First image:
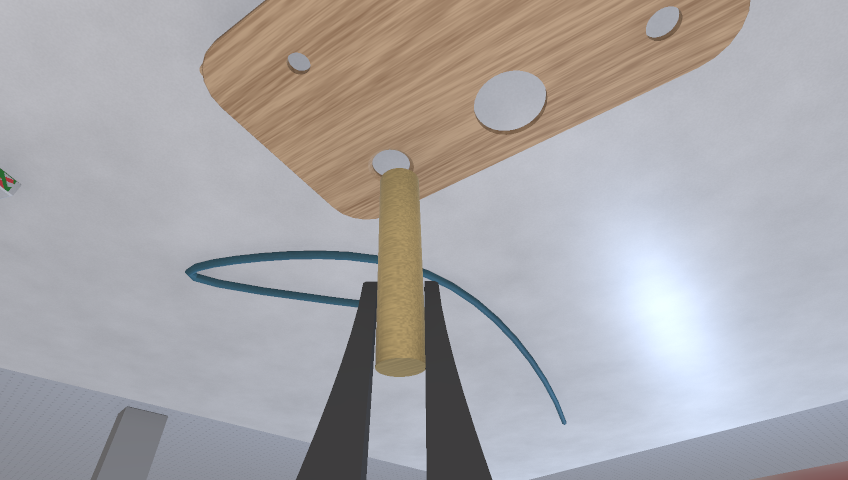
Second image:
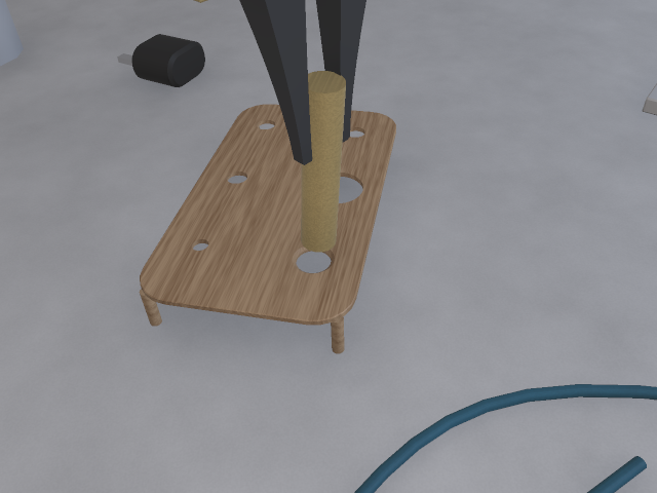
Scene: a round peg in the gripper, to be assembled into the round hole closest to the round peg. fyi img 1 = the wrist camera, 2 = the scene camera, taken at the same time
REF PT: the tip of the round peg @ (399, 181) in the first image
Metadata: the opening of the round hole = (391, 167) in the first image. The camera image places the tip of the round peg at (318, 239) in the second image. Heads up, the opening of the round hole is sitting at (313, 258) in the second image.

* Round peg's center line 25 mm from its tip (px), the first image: (399, 235)
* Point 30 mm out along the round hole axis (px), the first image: (388, 224)
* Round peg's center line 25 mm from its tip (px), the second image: (320, 191)
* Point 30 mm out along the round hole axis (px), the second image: (309, 201)
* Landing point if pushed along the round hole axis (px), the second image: (319, 254)
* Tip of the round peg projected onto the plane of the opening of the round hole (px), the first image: (399, 167)

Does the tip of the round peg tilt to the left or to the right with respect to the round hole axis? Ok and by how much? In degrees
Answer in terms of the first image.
1 deg left

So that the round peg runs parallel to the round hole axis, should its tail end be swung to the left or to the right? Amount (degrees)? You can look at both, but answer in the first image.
1 deg left

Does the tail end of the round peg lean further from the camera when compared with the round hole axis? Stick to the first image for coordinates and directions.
Yes

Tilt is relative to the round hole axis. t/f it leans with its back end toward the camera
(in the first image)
false
